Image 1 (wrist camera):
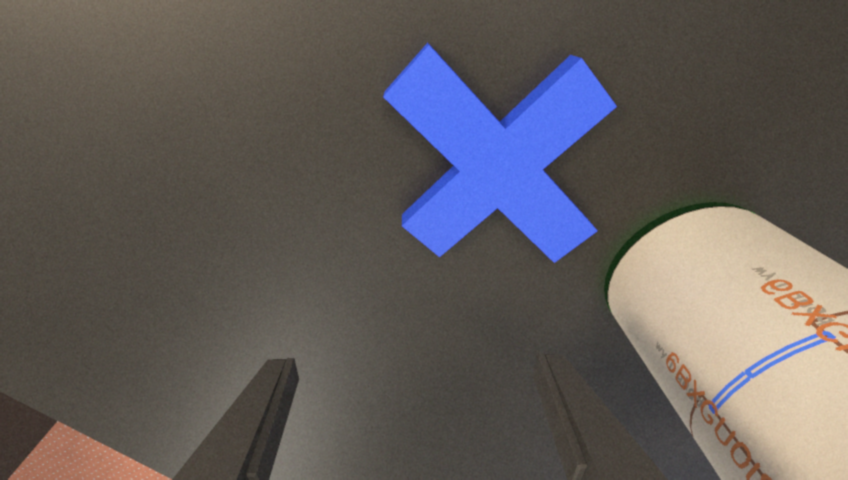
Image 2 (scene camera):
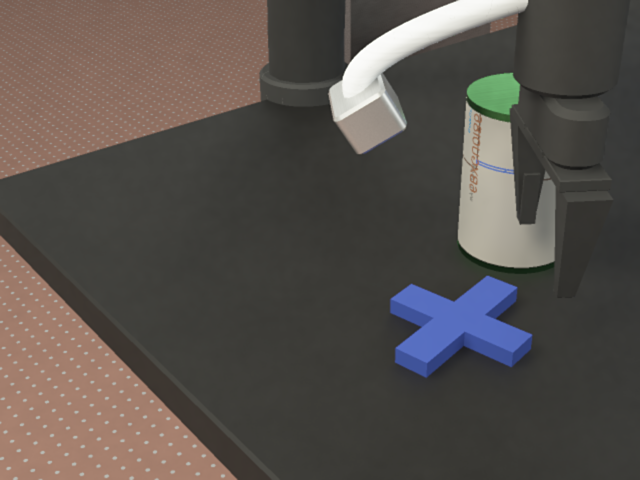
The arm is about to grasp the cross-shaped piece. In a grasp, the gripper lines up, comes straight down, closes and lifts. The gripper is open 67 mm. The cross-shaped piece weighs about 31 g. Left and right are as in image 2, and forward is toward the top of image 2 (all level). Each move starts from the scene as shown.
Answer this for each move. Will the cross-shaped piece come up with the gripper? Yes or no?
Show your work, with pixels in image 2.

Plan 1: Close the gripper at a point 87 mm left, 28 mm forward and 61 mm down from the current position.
Open fingertips: (369, 290) and (382, 357)
Their height above the table: 8 mm
Way in: clear.
Between the pads: nothing. They close 4 mm to the side of it.
Answer: No

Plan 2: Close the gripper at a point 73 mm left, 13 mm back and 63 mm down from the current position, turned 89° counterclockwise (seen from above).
Open fingertips: (343, 369) and (464, 364)
Their height above the table: 7 mm
Way in: clear.
The fingers overlap it by 3 mm from their tips.
They only catch its edge, so the first finger pushes it aside.
Answer: No
